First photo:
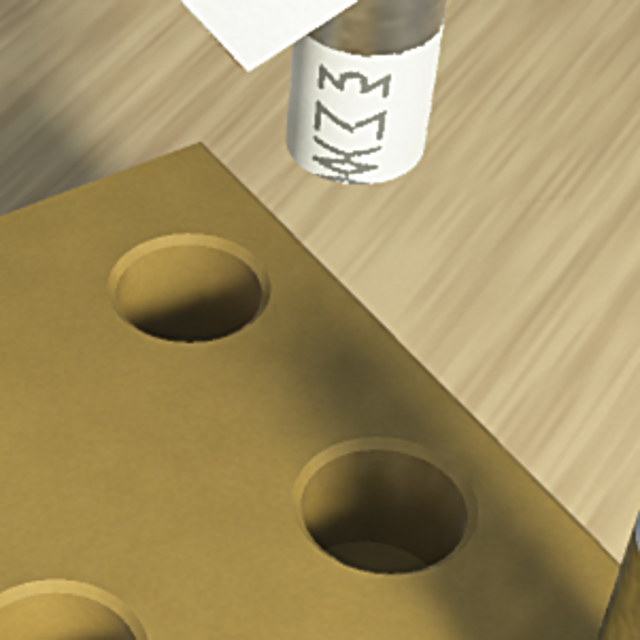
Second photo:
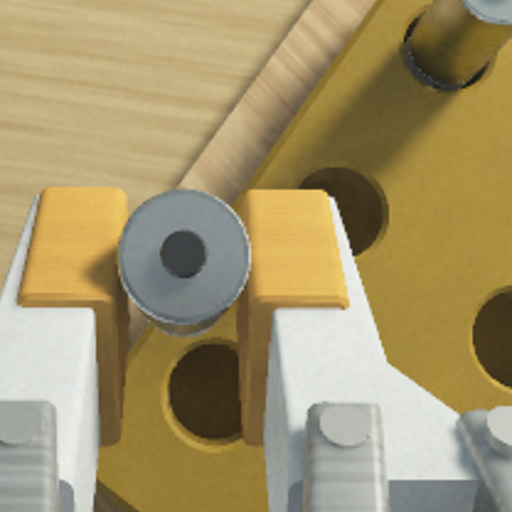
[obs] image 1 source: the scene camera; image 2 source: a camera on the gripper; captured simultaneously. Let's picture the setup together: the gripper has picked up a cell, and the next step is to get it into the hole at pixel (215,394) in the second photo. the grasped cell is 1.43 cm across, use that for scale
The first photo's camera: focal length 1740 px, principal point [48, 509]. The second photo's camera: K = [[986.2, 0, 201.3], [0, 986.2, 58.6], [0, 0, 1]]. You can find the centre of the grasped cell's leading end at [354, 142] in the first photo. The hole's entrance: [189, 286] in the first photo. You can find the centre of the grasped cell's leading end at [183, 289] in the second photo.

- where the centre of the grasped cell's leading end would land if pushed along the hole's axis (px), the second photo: [184, 298]
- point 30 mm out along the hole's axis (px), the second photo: [219, 401]
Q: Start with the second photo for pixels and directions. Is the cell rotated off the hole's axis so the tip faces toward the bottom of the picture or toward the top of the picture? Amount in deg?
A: 0°
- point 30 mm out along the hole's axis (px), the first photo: [194, 64]
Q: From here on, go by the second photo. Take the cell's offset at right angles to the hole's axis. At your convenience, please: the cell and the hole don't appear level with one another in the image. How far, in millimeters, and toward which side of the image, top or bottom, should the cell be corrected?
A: Toward the bottom, 15.9 mm
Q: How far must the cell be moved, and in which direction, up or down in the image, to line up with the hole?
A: 15.9 mm down
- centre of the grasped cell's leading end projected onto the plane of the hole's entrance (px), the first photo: [337, 295]
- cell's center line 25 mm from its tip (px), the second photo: [183, 275]
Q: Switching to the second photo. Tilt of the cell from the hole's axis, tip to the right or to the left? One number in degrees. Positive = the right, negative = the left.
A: -1
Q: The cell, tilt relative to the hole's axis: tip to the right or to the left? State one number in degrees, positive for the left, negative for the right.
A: 1
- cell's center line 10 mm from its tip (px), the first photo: [363, 62]
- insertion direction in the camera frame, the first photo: [0.04, 0.65, 0.76]
